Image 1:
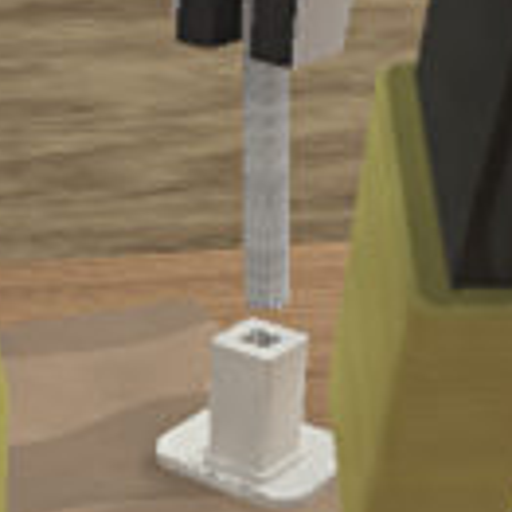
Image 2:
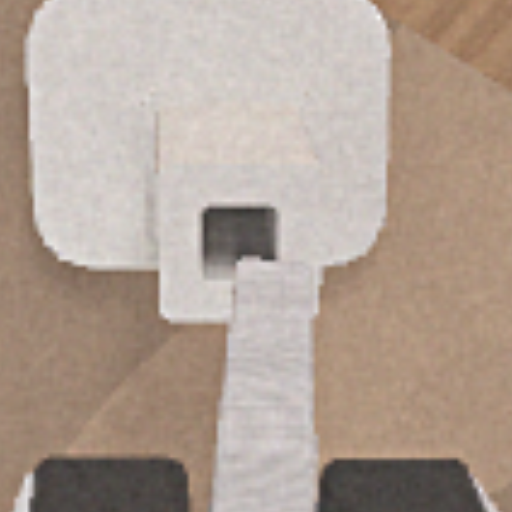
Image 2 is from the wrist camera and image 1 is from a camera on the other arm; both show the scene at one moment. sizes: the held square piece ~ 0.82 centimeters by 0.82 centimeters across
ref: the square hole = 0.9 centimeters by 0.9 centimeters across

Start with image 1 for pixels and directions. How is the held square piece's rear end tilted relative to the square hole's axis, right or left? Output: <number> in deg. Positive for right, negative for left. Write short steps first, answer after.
Leading end at (267, 304)
50 mm back along its center line: (265, 103)
If it were straight, that would be at (278, 105)
The difference has a component of 13.1 px left
At about 4.32 px/mm, that's 13.1 / 4.32 = 3.0 mm
Its rear end leans asin(3.0 / 50) = 3° that way, so its leading end points right
Final answer: -3

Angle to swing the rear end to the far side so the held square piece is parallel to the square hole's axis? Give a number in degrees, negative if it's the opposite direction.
-2

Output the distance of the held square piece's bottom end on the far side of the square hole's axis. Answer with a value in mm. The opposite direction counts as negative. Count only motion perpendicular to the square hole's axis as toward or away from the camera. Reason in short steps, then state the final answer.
Image 1: leading end at (267, 304), square hole at (260, 338)
Image 2: leading end at (272, 294), square hole at (239, 243)
Let g be the gap along the axis, d the offset away from image 1's camera, and s the offset to the right in image 1
s ≈ 1.3 mm
In image 1 it looks 8.4 mm out along the axis: 0.91 g + 0.42 d = 8.4
In image 2 it looks 6.0 mm out along the axis: 0.3 g - 0.87 d - 0.4 s = 6.0
Solving: g = 10.9 mm, d = -3.7 mm
Final answer: -3.7

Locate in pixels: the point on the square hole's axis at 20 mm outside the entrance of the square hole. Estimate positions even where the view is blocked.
(264, 265)

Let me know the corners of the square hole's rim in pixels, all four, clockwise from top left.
(235, 339), (255, 328), (284, 337), (264, 348)

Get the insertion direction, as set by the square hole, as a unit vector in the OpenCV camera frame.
[0.00, 0.86, 0.52]

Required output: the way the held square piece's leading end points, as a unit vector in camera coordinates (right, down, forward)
[0.06, 0.88, 0.47]

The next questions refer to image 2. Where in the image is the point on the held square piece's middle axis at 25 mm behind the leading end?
(268, 379)

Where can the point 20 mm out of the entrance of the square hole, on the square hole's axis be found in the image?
(247, 300)

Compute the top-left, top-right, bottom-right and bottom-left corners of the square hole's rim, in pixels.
(200, 206), (279, 206), (278, 280), (200, 280)

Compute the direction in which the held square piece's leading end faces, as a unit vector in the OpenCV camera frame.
[0.14, -0.46, 0.87]

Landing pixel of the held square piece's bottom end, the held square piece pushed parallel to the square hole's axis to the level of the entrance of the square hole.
(266, 263)

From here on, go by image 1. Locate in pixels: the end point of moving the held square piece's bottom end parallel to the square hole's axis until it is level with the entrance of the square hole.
(264, 344)
